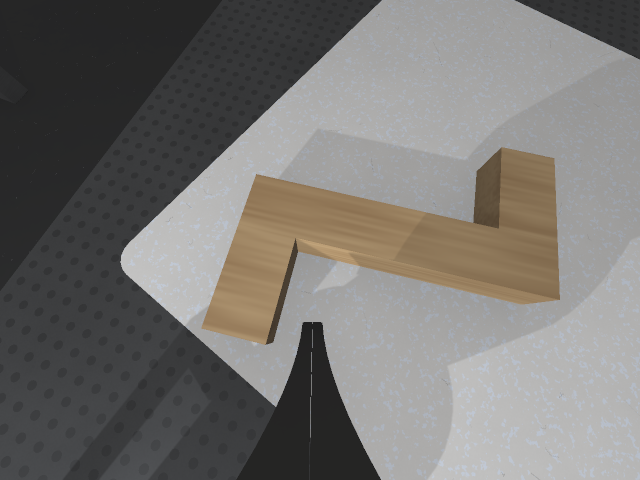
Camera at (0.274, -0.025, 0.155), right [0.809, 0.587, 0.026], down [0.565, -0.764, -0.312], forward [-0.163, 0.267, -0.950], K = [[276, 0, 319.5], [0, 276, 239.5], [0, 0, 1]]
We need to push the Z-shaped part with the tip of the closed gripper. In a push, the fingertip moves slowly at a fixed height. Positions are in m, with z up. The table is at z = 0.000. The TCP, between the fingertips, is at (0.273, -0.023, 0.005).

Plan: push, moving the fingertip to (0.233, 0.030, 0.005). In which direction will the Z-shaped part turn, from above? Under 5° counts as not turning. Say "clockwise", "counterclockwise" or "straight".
clockwise

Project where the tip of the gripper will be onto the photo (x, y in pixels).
(311, 208)

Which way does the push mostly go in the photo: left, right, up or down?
up

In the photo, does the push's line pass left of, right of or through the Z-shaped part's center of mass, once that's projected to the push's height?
Left of it
